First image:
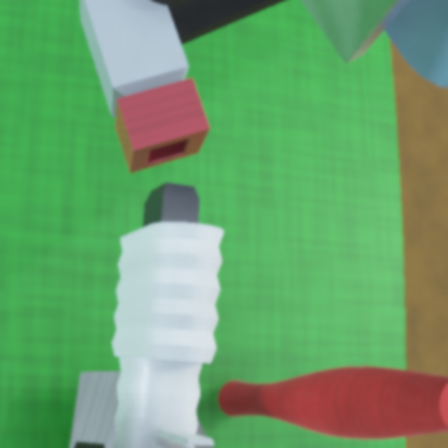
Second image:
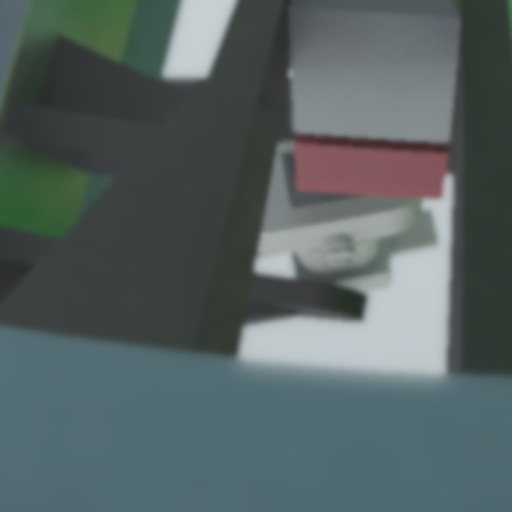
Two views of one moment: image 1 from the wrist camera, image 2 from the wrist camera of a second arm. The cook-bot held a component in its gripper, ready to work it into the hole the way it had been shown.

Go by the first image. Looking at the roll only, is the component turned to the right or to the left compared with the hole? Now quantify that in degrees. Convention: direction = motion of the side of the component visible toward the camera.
15° right
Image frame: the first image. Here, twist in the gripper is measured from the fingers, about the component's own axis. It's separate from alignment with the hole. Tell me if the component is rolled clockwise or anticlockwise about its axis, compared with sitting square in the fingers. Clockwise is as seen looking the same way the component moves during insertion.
clockwise
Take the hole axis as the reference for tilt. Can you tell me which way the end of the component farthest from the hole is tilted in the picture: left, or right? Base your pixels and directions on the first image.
Left
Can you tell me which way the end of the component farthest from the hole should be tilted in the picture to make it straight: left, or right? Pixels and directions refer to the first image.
Right
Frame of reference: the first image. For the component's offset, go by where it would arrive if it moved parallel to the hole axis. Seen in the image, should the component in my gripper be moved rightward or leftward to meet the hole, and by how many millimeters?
Rightward, 0.8 mm
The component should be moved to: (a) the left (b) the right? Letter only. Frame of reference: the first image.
b
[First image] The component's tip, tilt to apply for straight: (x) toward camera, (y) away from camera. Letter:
x
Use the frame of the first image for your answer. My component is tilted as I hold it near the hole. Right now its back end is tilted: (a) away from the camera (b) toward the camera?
b
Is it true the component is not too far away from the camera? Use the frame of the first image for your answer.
Yes
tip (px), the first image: (172, 188)
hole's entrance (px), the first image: (168, 152)
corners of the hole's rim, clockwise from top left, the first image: (151, 150), (189, 138), (183, 153), (147, 164)
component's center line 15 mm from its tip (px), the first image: (163, 318)
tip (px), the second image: (321, 165)
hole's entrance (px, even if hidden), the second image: (373, 148)
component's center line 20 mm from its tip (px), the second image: (330, 209)
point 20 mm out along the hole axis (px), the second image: (369, 269)
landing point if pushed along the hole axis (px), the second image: (321, 130)
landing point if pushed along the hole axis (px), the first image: (158, 146)
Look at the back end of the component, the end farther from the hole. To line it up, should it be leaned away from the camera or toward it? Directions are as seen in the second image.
Toward it
